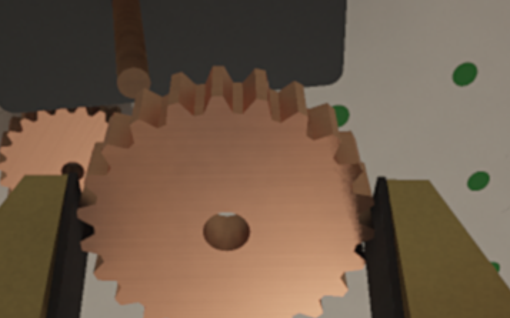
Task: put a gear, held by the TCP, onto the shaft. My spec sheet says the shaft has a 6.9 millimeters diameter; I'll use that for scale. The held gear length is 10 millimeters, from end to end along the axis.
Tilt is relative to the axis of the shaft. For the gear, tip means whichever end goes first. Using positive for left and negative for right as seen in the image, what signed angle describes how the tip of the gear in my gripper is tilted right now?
-8°
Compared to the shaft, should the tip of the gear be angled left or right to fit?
Left.
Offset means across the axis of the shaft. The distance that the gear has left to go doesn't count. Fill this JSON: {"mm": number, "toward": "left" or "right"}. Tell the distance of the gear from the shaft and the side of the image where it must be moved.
{"mm": 13.1, "toward": "left"}
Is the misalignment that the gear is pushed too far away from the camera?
No
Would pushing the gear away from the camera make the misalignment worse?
No
